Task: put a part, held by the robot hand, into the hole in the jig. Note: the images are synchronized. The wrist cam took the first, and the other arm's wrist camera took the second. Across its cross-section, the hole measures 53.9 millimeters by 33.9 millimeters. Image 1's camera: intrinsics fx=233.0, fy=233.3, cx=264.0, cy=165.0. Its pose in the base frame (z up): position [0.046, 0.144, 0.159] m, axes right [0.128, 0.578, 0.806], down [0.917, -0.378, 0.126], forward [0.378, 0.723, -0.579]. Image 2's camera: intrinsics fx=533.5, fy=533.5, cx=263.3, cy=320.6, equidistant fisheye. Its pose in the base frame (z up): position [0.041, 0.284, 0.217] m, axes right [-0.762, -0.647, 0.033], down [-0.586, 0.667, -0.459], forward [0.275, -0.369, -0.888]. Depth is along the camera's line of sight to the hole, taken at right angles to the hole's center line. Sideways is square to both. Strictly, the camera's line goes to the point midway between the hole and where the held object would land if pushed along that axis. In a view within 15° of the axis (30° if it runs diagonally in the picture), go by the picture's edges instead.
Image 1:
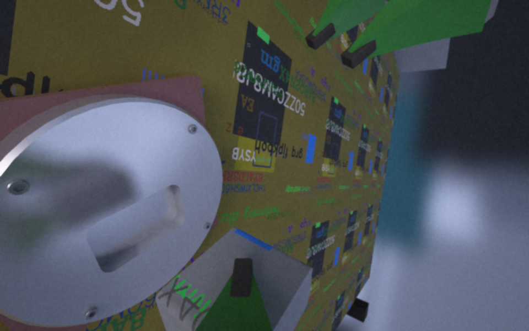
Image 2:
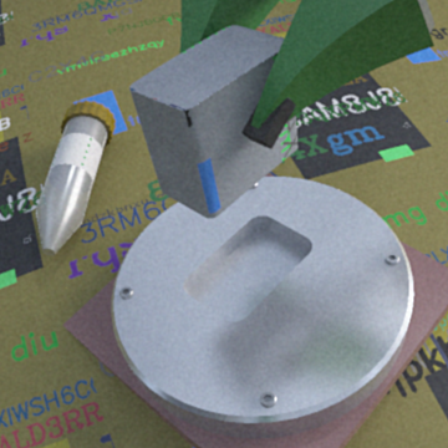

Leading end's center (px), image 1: [205, 274]
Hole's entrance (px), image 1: [144, 225]
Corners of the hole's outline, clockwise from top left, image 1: [82, 230], [178, 181], [186, 222], [104, 277]
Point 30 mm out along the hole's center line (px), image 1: [176, 248]
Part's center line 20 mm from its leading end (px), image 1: [237, 297]
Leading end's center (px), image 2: [230, 166]
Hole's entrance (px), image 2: [248, 264]
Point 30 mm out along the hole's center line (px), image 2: [240, 215]
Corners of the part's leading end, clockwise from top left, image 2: [157, 190], [246, 122], [301, 146], [211, 221]
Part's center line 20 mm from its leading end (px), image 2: [222, 121]
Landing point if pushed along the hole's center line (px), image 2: [247, 261]
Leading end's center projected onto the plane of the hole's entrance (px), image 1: [143, 228]

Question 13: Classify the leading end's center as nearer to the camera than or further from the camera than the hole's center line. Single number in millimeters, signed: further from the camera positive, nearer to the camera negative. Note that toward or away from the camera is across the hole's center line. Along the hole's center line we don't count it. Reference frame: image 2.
2.0

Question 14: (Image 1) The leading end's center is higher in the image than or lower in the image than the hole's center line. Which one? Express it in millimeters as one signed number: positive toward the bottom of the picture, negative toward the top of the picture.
1.7

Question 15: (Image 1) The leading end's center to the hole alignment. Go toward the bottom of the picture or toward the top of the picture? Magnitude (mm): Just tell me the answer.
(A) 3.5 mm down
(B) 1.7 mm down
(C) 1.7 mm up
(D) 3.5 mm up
C
